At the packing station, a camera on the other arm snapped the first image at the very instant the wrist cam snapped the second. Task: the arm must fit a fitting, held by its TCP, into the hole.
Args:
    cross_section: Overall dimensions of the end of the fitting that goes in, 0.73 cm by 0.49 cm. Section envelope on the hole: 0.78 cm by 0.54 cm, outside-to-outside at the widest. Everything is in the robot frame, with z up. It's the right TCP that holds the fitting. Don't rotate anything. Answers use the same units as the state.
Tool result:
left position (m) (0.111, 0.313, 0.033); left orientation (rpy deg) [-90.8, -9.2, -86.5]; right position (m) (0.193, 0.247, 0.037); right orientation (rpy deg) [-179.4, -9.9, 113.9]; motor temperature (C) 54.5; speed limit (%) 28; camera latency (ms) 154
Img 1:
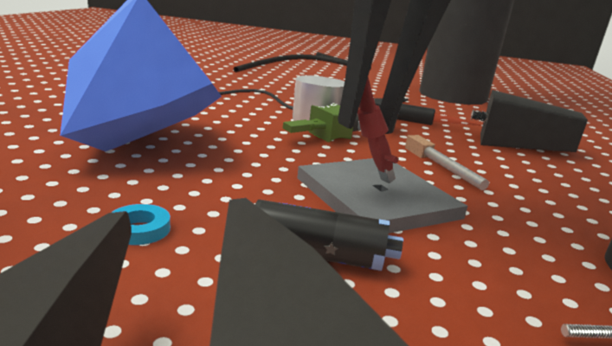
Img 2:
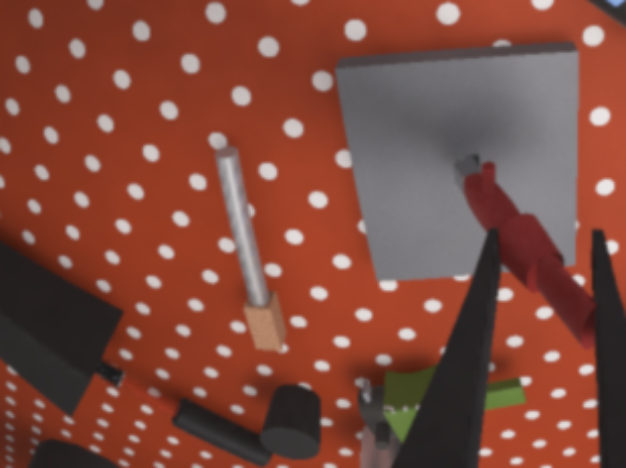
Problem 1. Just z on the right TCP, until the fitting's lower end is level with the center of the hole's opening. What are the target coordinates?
(0.193, 0.247, 0.032)
